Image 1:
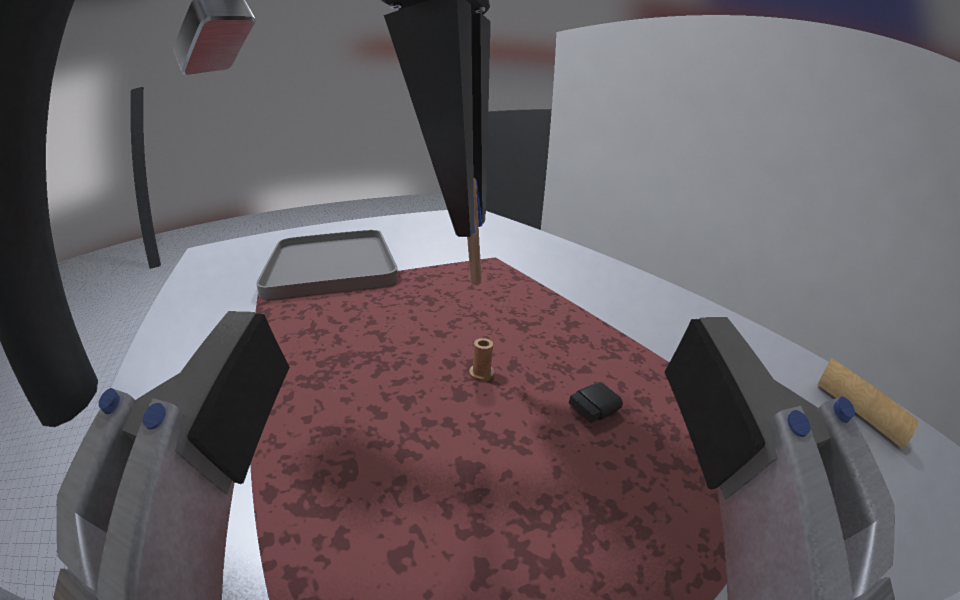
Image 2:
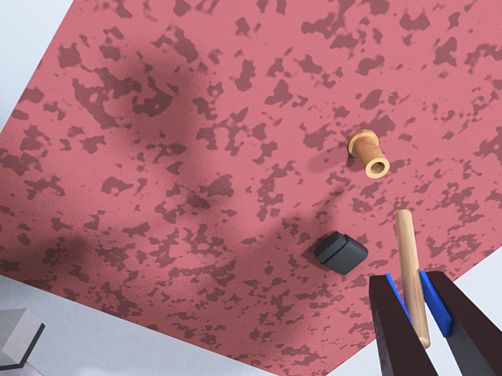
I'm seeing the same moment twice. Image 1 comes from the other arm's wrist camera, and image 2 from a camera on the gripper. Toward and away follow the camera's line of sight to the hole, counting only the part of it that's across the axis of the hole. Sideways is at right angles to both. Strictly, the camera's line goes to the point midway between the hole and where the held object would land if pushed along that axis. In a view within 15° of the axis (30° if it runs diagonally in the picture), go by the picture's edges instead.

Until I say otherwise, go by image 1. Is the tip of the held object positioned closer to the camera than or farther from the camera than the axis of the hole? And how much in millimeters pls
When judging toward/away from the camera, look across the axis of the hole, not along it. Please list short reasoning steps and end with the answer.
Image 1: tip at [476, 282], hole at [483, 343]
Image 2: tip at [402, 214], hole at [377, 168]
Let g be the gap along the axis, d the offset away from image 1's camera, and s the offset to the right in image 1
s ≈ -6.4 mm
In image 1 it looks 32.6 mm out along the axis: 0.84 g + 0.53 d + 0.01 s = 32.6
In image 2 it looks -0.8 mm across the axis (right is positive): 0.97 d - 0.23 s = -0.8
Solving: g = 40.4 mm, d = -2.3 mm
Answer: closer, 2.3 mm

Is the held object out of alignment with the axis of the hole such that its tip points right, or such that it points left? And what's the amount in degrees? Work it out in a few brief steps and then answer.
Tip at [476, 282]
20 mm back along its center line: [474, 251]
If it were straight, that would be at [478, 247]
The difference has a component of 3.6 px left
At about 1.93 px/mm, that's 3.6 / 1.93 = 1.9 mm
Its rear end leans asin(1.9 / 20) = 5° that way, so its tip points right
Answer: right, 5°

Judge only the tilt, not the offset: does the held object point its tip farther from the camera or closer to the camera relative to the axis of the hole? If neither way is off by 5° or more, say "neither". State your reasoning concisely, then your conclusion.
Tip at [476, 282]
20 mm back along its center line: [474, 251]
If it were straight, that would be at [478, 247]
The difference has a component of 3.1 px closer to the camera
At about 0.57 px/mm, that's 3.1 / 0.57 = 5.4 mm
Its rear end leans asin(5.4 / 20) = 16° that way, so its tip points farther from the camera
Answer: farther

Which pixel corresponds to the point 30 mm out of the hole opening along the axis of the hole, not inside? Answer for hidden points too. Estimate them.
[486, 298]

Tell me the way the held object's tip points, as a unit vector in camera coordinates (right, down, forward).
[0.05, 0.75, 0.66]

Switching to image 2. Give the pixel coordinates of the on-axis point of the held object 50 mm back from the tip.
[416, 317]

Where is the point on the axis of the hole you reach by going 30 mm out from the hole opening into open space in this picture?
[401, 207]

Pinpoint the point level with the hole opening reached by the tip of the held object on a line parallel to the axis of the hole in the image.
[370, 159]

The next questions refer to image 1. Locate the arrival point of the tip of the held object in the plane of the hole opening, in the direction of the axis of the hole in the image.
[472, 344]

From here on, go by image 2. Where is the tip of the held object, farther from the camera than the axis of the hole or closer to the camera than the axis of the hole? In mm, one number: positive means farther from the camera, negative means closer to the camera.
-6.8

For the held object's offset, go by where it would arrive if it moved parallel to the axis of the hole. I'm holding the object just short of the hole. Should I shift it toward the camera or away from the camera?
I should shift it away from the camera.
